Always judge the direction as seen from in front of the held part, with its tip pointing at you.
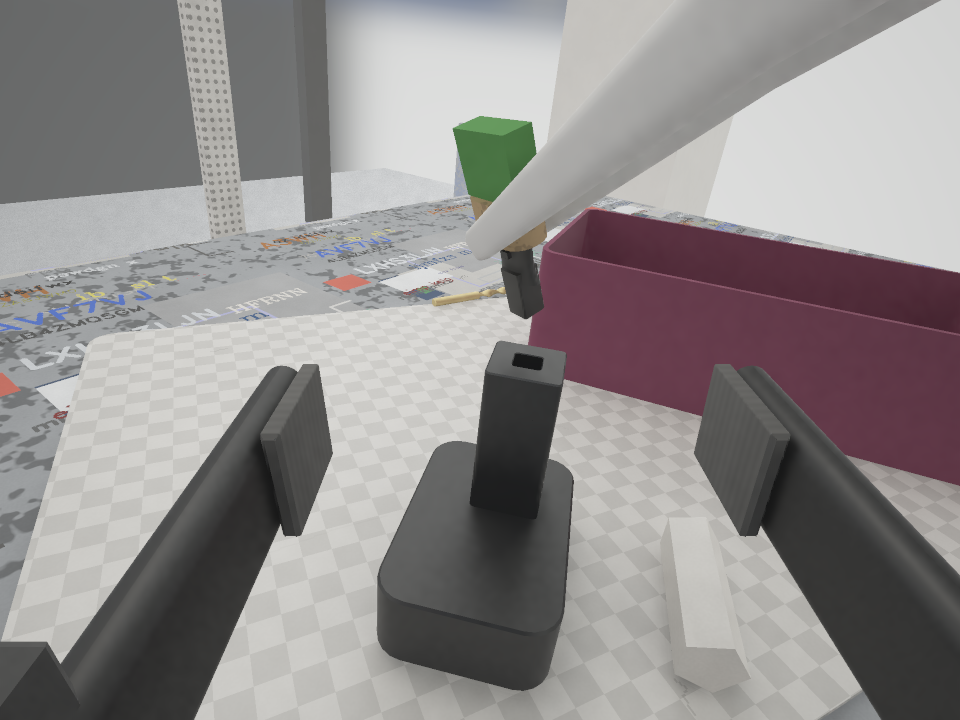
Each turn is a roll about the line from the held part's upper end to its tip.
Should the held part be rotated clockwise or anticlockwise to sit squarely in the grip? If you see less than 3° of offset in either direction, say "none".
clockwise
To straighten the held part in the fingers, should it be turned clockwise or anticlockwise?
clockwise
